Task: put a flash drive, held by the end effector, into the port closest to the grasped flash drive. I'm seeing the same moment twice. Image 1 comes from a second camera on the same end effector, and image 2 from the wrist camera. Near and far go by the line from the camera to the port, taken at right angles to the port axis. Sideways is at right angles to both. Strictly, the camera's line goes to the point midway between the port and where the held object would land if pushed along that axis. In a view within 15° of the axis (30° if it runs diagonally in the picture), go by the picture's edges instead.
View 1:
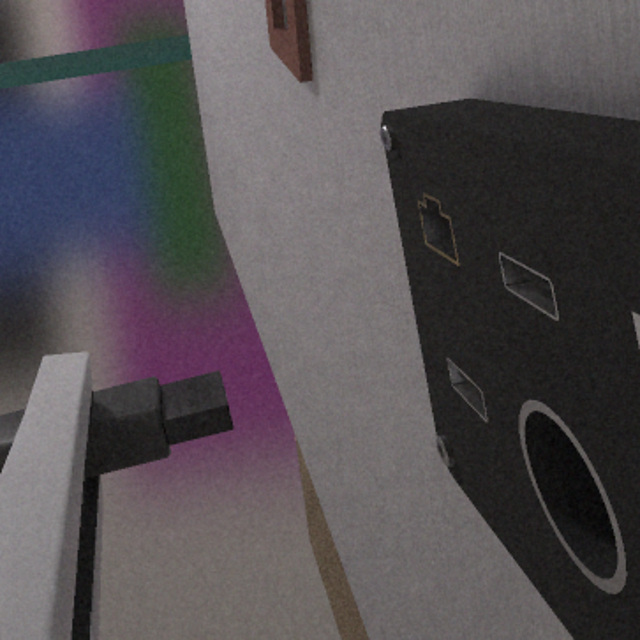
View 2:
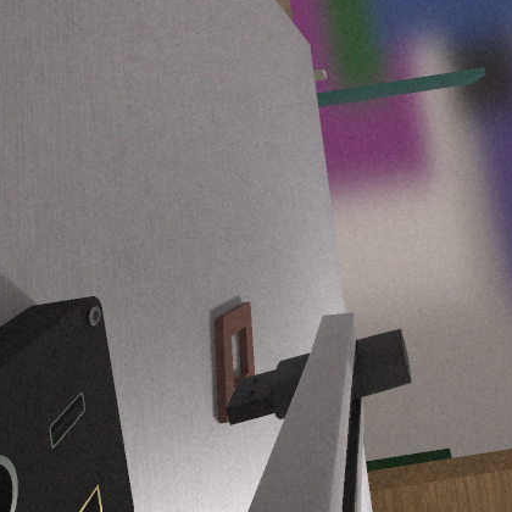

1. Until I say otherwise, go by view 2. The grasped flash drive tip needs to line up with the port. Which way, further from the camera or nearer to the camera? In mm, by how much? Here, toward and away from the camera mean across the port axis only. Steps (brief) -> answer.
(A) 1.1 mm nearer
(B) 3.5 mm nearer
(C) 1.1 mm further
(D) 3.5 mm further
View 2: tip at (234,401), port at (68,418)
View 1: tip at (226,398), port at (466,388)
Let g be the gap along the axis, d the offset away from view 2's camera, and s the offset downward in view 2
s ≈ 2.0 mm
In view 2 it looks 37.9 mm out along the axis: 0.84 g + 0.55 d = 37.9
In view 1 it looks -4.0 mm across the axis (down is positive): -0.88 d - 0.47 s = -4.0
Solving: g = 42.8 mm, d = 3.5 mm
Final answer: B

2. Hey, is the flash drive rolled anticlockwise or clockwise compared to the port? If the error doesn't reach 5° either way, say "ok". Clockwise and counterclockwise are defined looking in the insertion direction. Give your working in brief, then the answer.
Across its tip, its midline runs from (232,392) to (236,409)
Matched to the port, that would run from (232,393) to (236,409)
So it's rolled about 2° clockwise
Final answer: ok

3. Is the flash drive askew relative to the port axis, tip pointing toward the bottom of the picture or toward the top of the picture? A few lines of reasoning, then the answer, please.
Tip at (234,401)
30 mm back along its center line: (344,371)
If it were straight, that would be at (346,383)
The difference has a component of 12.6 px toward the top of the picture
At about 4.47 px/mm, that's 12.6 / 4.47 = 2.8 mm
Its back end leans asin(2.8 / 30) = 5° that way, so its tip points toward the bottom of the picture
Final answer: Down

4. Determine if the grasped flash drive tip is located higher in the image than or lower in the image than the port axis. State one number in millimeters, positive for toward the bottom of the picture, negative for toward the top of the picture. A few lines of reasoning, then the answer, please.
Tip at (234,401), port at (68,418)
Gap along the axis ≈ 43.0 mm
Pushed straight in, it lands at (74,426)
Its miss has a component of 9.6 px toward the bottom of the picture
Scale that way ≈ 4.79 px/mm
Offset = 9.6 / 4.79 = 2.0 mm
Final answer: 2.0
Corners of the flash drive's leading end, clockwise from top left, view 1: (219,369), (225,392), (234,430), (227,404)
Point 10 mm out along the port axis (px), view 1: (411,396)
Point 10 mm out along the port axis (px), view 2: (105,412)
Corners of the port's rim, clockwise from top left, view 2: (81,393), (84,410), (53,446), (50,427)
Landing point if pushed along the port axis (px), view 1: (458,363)

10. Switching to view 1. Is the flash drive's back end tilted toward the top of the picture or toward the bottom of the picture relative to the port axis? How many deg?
Down, 5°

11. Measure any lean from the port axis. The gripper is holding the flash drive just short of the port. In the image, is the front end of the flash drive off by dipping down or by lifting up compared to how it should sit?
up
